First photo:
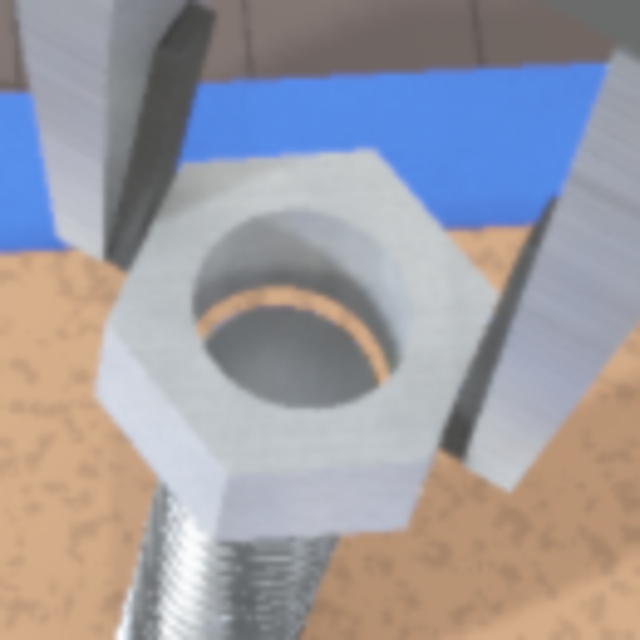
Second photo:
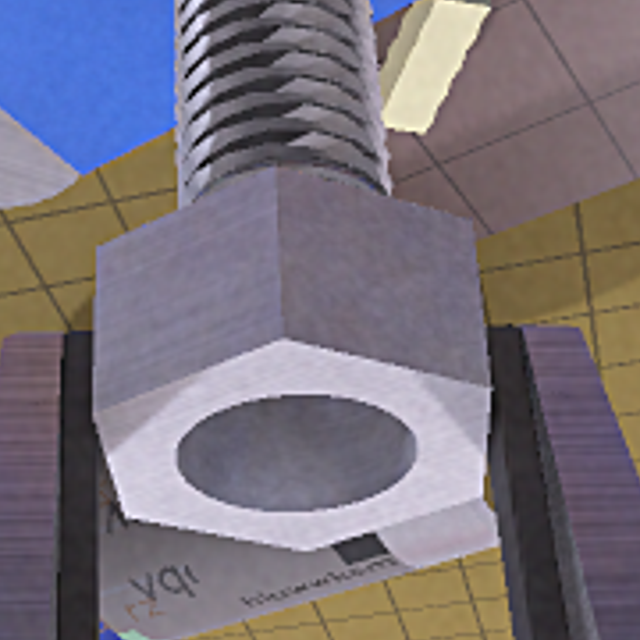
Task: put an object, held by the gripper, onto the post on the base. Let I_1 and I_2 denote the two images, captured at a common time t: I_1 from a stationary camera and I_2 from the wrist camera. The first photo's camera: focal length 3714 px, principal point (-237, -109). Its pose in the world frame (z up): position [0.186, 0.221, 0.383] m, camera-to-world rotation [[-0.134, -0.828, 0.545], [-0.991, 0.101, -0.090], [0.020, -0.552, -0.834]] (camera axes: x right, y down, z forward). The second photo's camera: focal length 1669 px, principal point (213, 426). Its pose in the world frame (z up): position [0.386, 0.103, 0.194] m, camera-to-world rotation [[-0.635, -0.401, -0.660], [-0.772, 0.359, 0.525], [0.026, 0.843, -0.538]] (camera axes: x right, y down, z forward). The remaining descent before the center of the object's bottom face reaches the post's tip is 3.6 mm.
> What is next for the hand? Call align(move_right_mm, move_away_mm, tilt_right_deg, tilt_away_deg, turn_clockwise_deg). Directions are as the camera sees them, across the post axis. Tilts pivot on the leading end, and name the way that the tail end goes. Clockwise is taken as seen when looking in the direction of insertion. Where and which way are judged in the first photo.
align(0.2, 1.4, 1, 2, 0)
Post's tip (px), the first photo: (285, 388)
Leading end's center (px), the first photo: (283, 383)
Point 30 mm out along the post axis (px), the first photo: (342, 205)
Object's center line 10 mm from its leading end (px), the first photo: (297, 328)
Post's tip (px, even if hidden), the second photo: (286, 240)
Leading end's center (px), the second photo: (289, 291)
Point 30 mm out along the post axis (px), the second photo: (310, 614)
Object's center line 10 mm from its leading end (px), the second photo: (294, 411)
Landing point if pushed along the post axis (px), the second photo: (286, 252)
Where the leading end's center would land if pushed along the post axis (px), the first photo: (277, 403)
